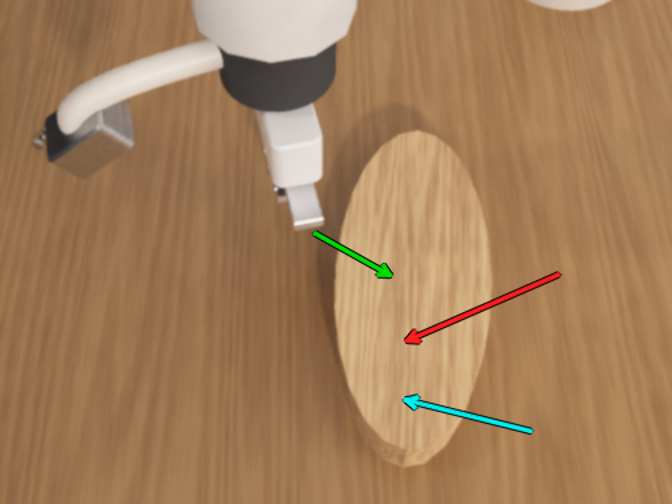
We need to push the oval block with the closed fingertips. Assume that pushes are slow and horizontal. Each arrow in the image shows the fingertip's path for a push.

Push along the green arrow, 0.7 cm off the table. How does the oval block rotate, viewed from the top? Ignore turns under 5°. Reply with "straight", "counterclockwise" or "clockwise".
straight
